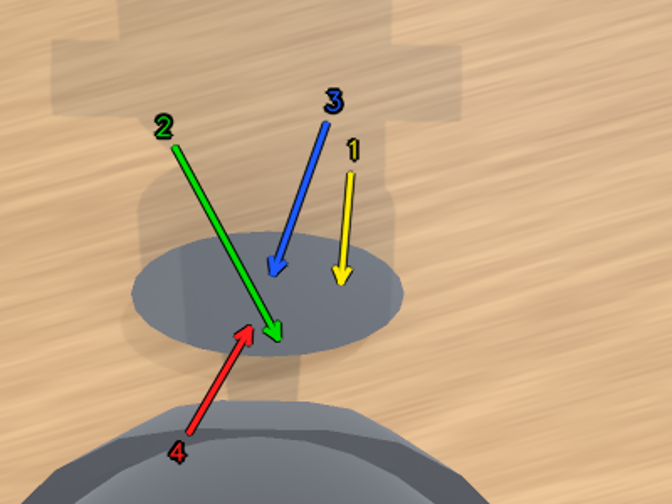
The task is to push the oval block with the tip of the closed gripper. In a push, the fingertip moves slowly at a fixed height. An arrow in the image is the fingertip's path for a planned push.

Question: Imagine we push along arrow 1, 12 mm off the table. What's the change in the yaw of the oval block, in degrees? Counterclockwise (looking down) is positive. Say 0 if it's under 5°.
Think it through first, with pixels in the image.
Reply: The push goes from (350, 174) to (341, 282).
In the image, it goes mostly down.
The center of mass is at (267, 296).
The push's line passes right of the center of mass.
Pushing down, right of the center of mass, turns it clockwise.
Answer: -24
